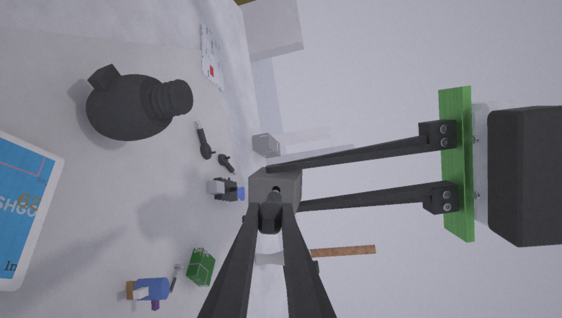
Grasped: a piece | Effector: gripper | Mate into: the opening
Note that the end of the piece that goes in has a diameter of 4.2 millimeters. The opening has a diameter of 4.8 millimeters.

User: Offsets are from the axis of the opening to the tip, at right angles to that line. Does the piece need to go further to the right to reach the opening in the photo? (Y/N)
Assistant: N
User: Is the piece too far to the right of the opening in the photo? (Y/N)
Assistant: Y
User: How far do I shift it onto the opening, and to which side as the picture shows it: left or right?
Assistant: 3 mm to the left
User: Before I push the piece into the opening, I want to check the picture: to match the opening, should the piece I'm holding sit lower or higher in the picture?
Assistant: lower
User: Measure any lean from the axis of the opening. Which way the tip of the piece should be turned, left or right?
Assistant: It should be turned to the right.
